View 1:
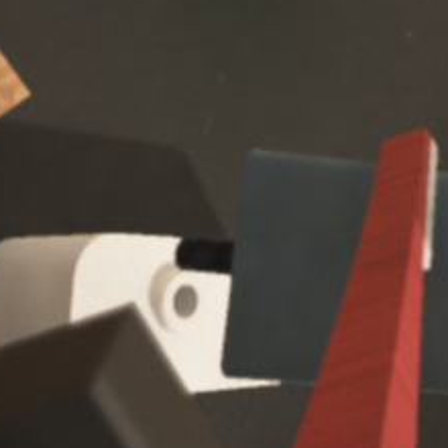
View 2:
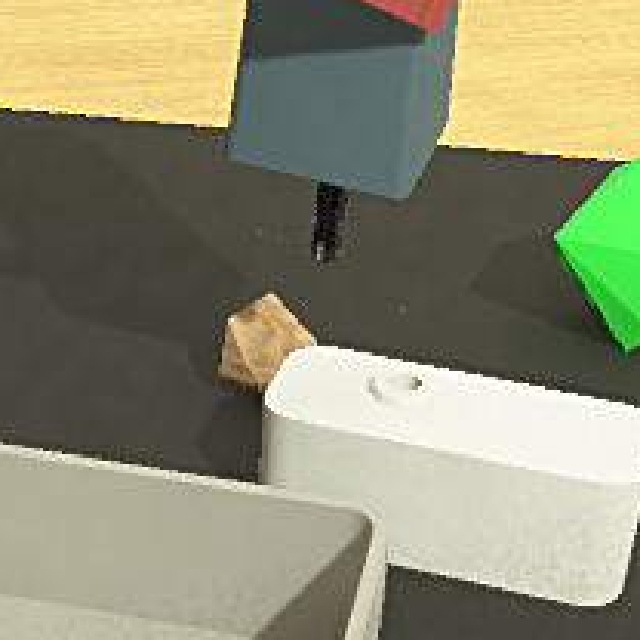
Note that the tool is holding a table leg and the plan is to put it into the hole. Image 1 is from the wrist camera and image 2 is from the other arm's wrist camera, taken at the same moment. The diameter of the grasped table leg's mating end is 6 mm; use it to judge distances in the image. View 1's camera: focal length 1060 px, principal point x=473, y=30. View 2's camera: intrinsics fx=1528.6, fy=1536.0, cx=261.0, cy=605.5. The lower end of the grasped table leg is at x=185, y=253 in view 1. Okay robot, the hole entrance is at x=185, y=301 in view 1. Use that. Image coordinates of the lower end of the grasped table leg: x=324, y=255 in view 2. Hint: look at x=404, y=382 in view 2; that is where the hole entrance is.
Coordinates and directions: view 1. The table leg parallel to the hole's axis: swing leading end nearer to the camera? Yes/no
No
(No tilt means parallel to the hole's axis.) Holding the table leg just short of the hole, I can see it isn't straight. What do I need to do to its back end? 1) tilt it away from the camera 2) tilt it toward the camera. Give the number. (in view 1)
2
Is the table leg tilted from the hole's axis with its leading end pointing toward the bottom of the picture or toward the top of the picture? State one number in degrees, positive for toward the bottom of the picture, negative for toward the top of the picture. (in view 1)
-5.2
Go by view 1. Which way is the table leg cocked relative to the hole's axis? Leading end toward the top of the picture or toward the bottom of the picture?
Up
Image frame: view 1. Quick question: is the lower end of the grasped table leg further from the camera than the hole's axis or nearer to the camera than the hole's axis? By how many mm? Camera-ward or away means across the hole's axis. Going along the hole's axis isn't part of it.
19.0 mm nearer
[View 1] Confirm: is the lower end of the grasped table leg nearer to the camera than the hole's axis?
Yes
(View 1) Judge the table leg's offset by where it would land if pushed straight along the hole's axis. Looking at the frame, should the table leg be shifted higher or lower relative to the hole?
Lower
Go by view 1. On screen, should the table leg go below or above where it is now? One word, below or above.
below
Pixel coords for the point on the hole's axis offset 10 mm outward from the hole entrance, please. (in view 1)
x=224, y=301
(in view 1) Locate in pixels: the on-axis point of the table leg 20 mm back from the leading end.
x=280, y=262
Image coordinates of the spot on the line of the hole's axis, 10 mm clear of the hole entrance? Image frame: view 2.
x=409, y=334
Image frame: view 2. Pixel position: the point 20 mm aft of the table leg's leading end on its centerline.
x=336, y=156
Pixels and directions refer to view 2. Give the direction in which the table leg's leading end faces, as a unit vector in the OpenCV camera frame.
[-0.08, 0.71, 0.70]
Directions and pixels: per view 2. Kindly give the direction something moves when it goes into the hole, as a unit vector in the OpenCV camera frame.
[-0.04, 0.79, 0.62]
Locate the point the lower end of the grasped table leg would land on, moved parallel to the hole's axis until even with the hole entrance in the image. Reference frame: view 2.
x=318, y=344
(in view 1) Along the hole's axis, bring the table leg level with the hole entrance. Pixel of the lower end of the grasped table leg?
x=109, y=255
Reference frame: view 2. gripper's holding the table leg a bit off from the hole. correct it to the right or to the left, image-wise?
to the right
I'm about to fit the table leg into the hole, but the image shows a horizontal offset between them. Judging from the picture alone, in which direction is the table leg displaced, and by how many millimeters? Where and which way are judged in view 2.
Left, 17.1 mm.
